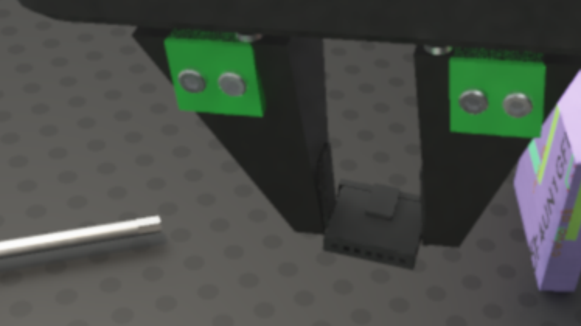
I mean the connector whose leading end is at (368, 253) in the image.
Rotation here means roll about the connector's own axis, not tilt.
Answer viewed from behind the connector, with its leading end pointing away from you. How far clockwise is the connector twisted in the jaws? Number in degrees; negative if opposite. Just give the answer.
-9
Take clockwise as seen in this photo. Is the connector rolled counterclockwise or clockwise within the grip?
clockwise
